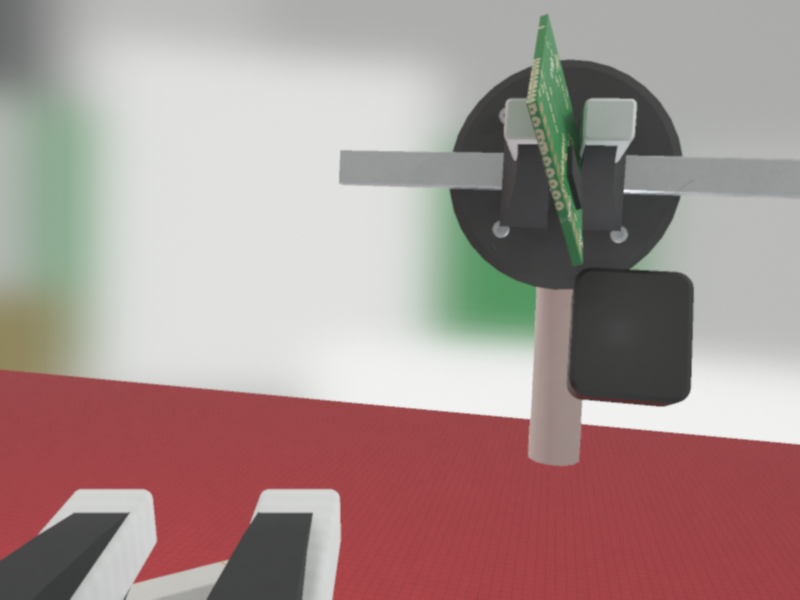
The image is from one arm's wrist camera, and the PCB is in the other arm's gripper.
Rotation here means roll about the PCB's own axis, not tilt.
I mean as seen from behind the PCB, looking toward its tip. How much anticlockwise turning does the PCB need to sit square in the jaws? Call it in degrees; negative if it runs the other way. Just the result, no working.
+17
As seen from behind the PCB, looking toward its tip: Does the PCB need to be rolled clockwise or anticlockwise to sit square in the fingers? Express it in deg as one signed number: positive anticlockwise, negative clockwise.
+17
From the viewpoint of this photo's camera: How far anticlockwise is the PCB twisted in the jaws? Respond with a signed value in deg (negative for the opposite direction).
+17
